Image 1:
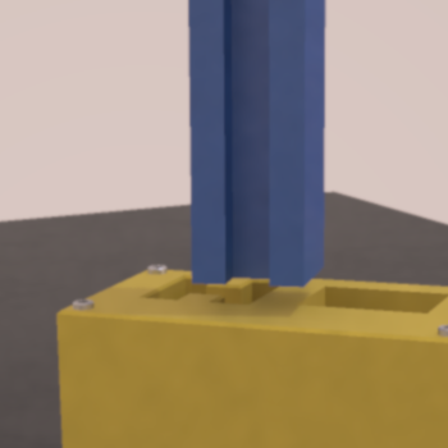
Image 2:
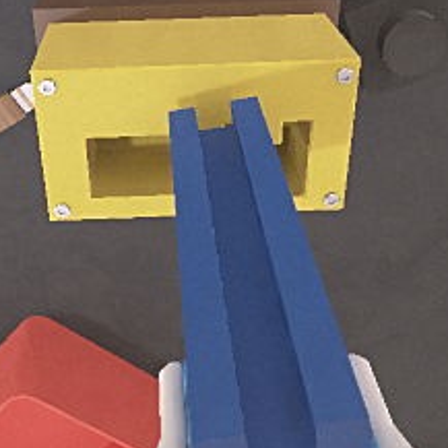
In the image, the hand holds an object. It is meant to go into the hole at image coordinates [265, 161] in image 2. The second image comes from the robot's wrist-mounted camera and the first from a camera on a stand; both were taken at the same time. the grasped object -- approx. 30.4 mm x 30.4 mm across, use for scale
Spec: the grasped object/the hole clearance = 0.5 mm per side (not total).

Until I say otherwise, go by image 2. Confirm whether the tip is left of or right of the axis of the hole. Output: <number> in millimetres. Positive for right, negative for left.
-14.4
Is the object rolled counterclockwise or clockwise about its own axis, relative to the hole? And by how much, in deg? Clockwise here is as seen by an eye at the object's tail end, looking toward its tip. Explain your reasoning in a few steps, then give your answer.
Across its tip, its midline runs from [175, 150] to [261, 135]
Matched to the hole, that would run from [174, 144] to [261, 141]
So it's rolled about 9° counterclockwise
=> counterclockwise, 9 degrees
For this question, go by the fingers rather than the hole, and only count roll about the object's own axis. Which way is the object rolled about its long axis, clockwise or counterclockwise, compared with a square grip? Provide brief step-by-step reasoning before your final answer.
Across its tip, its midline runs from [175, 150] to [261, 135]
Square in the fingers, that would run from [174, 144] to [261, 141]
So it's rolled about 9° counterclockwise
=> counterclockwise
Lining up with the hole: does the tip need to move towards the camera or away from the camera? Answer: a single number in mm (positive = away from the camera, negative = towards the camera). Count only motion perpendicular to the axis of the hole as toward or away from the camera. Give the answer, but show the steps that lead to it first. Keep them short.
Image 2: tip at [218, 142], hole at [265, 161]
Image 1: tip at [259, 274], hole at [214, 289]
Let g be the gap along the axis, d the offset away from image 2's camera, and s the offset to the right in image 2
s ≈ -14.4 mm
In image 2 it looks -11.4 mm out along the axis: 0.51 g + 0.86 d + 0.05 s = -11.4
In image 1 it looks 3.7 mm out along the axis: 0.98 g + 0.21 d + 0.03 s = 3.7
Solving: g = 7.9 mm, d = -17.1 mm
=> +17.1
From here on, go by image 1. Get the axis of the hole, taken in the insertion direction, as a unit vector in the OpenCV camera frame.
[0.03, 0.97, 0.25]
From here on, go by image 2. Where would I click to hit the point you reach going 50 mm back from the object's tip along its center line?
[235, 226]
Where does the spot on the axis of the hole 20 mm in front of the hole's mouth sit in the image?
[275, 190]
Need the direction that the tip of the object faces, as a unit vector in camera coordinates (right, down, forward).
[-0.03, -0.50, 0.86]
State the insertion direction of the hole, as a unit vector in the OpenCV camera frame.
[-0.03, -0.49, 0.87]
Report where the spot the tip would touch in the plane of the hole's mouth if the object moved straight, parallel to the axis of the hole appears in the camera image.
[216, 132]
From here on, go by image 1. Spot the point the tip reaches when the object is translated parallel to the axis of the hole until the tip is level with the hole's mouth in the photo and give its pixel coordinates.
[259, 302]
